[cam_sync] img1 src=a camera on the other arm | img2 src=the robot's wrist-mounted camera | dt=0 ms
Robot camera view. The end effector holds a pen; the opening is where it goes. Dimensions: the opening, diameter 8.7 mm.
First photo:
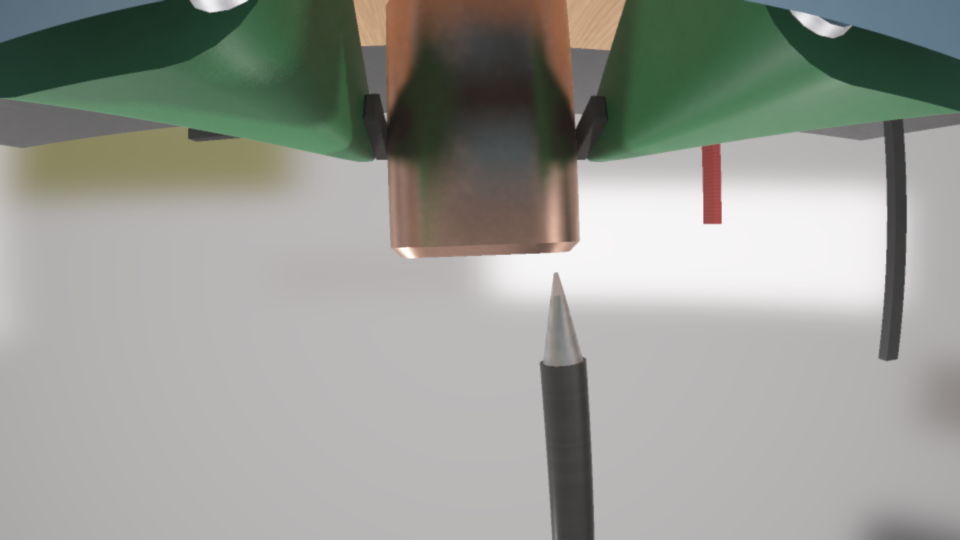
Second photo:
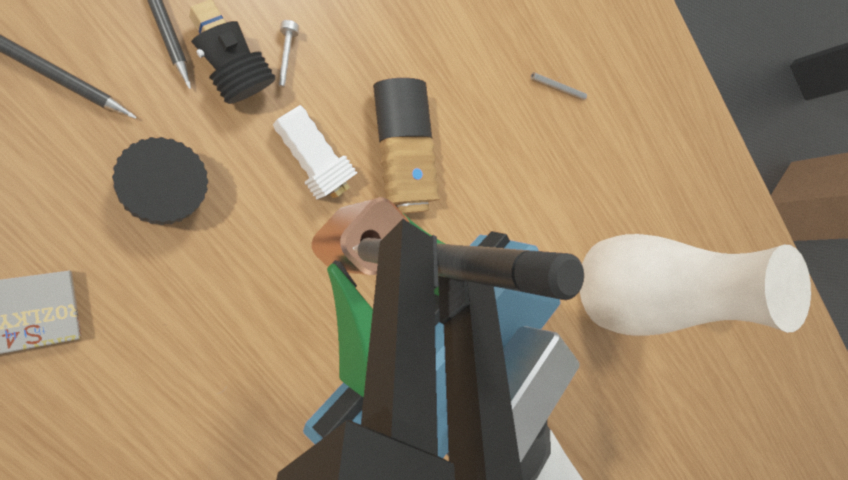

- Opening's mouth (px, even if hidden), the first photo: (509, 251)
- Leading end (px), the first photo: (555, 272)
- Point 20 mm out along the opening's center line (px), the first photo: (512, 372)
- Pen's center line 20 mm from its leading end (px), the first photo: (564, 386)
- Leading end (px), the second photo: (353, 248)
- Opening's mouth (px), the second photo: (370, 240)
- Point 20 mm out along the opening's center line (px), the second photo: (392, 239)
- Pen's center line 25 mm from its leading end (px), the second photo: (379, 251)
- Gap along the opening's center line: 0.39 cm
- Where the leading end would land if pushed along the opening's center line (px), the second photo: (350, 248)
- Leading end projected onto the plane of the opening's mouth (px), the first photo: (555, 249)

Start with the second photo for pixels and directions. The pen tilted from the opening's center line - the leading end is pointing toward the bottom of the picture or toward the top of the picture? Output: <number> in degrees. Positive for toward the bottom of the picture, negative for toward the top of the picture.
-3

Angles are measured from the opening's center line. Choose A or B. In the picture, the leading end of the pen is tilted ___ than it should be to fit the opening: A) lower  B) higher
B

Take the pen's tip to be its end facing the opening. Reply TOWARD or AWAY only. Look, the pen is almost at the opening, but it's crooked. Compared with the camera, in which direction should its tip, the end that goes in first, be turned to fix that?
TOWARD

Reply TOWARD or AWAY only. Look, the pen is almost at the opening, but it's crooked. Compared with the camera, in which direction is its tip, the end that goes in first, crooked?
AWAY

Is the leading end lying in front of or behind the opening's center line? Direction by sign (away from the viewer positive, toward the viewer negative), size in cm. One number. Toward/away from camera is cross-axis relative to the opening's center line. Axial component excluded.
-0.85

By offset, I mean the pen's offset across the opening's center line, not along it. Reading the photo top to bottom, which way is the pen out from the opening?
Toward the bottom
